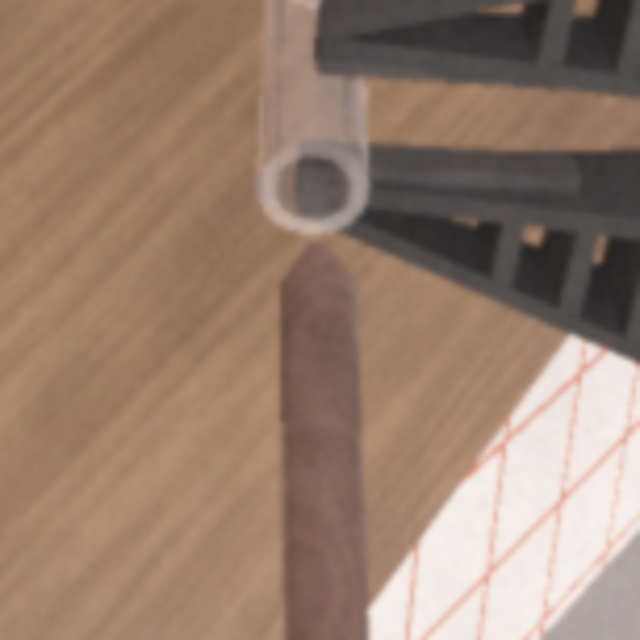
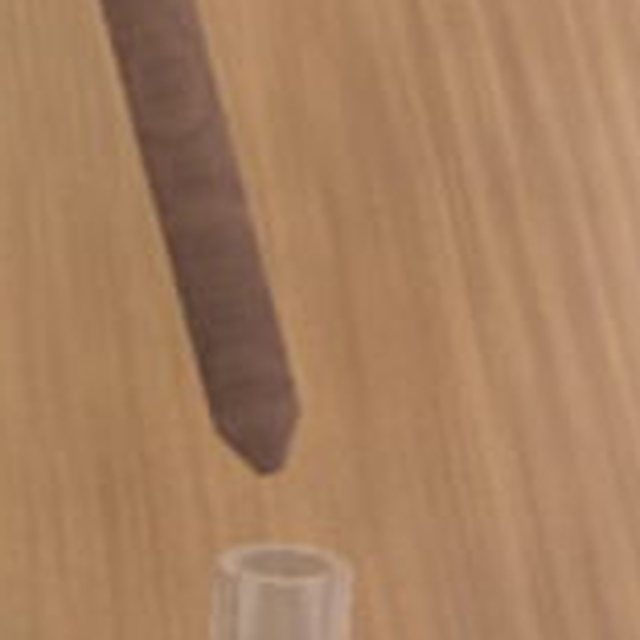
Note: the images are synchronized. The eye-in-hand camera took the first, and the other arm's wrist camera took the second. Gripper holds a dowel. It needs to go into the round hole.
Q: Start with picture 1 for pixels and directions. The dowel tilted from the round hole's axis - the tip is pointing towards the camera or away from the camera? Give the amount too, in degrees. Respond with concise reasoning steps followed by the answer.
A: If it were straight, the dowel would be seen about 37° from end-on
It's seen about 55° from end-on
Its back end leans 55 - 37 = 18° away from the camera, so its tip points towards the camera
Answer: towards, 18°

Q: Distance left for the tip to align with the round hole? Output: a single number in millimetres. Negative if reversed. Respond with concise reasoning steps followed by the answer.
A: Tip at [317, 249], round hole at [313, 188]
Gap along the axis ≈ 6.4 mm
Pushed straight in, it lands at [316, 202]
Its miss has a component of 3.5 px right
Scale that way ≈ 12.25 px/mm
Offset = 3.5 / 12.25 = 0.3 mm
Answer: 0.3

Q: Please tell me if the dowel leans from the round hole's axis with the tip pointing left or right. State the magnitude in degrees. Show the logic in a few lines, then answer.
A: Tip at [317, 249]
30 mm back along its center line: [325, 596]
If it were straight, that would be at [318, 515]
The difference has a component of 6.8 px right
At about 14.47 px/mm, that's 6.8 / 14.47 = 0.5 mm
Its back end leans asin(0.5 / 30) = 1° that way, so its tip points left
Answer: left, 1°

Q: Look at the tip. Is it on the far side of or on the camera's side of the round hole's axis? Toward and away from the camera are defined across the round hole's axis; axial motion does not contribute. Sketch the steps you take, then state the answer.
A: Picture 1: tip at [317, 249], round hole at [313, 188]
Picture 2: tip at [271, 470], round hole at [284, 563]
Let g be the gap along the axis, d the offset away from picture 1's camera, and s the offset to the right in picture 1
s ≈ 0.3 mm
In picture 1 it looks 4.8 mm out along the axis: 0.57 g + 0.82 d = 4.8
In picture 2 it looks 6.0 mm out along the axis: 0.96 g - 0.04 d - 0.28 s = 6.0
Solving: g = 6.4 mm, d = 1.4 mm
Answer: far side
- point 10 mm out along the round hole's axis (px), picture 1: [313, 262]
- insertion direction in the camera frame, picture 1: [-0.05, -0.61, 0.79]
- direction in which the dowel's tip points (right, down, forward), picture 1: [-0.05, -0.83, 0.56]
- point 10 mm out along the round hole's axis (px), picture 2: [294, 417]
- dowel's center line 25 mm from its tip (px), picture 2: [175, 107]
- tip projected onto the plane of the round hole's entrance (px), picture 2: [264, 564]

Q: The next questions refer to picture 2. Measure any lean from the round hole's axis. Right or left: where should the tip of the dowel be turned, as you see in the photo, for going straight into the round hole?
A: left

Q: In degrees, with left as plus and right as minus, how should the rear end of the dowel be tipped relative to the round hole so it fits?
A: -18°
